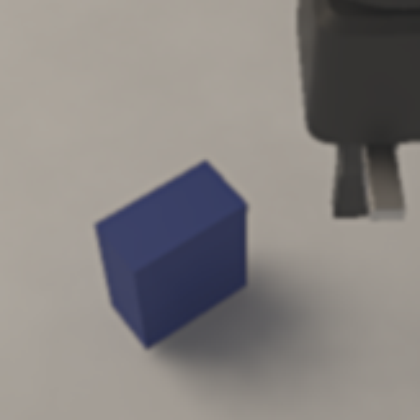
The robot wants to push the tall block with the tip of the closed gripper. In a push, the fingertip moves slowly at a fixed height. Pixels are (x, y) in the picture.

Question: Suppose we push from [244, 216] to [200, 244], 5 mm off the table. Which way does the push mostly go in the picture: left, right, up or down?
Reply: left

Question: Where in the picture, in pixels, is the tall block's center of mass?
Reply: [175, 257]

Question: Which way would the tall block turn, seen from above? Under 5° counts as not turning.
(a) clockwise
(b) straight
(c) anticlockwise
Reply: c
